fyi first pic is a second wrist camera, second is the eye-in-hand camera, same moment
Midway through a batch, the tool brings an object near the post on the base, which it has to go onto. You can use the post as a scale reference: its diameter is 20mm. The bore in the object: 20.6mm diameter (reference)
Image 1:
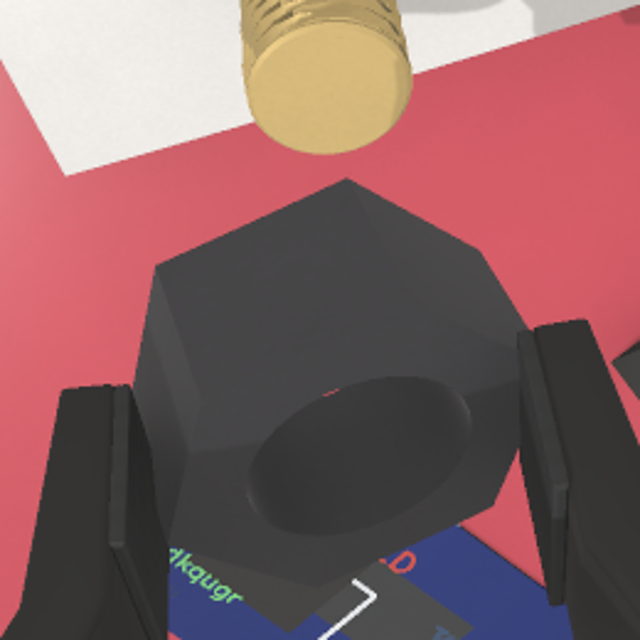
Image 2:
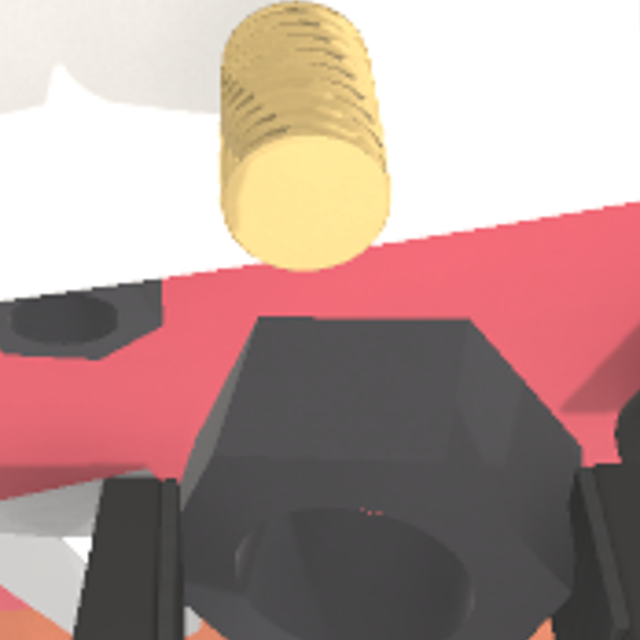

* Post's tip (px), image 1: (329, 93)
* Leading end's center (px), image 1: (303, 330)
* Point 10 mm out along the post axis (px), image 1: (337, 148)
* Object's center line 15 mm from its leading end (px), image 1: (354, 444)
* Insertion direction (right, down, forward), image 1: [-0.01, -0.54, 0.84]
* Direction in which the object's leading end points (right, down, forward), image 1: [-0.24, -0.48, 0.84]
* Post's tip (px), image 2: (307, 208)
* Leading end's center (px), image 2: (384, 443)
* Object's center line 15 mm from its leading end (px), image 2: (357, 568)
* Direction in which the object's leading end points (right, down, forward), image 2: [0.23, -0.54, 0.81]
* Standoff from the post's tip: 36.2 mm
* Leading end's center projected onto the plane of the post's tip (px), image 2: (355, 207)
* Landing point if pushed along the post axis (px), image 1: (282, 100)
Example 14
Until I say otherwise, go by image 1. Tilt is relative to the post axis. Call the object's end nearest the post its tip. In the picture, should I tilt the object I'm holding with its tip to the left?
No
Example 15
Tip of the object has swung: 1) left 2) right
1
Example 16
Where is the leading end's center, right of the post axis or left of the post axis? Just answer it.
Left
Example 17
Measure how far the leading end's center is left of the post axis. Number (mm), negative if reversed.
+5.5
